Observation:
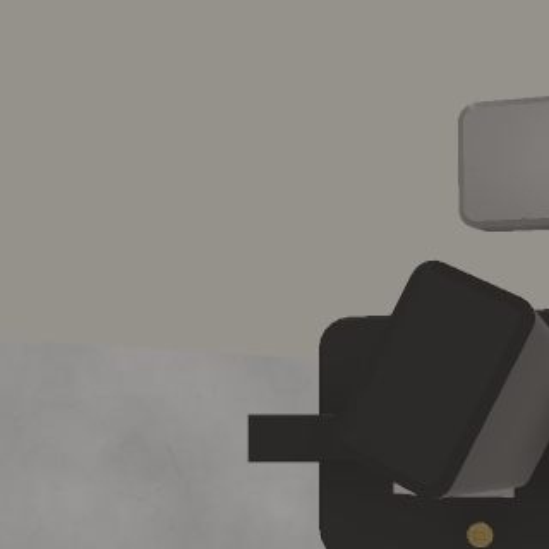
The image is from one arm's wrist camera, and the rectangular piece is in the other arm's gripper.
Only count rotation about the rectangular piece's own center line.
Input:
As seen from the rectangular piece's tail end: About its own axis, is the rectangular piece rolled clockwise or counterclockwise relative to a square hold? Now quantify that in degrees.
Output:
27° counterclockwise

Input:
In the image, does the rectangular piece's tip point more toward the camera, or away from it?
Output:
toward
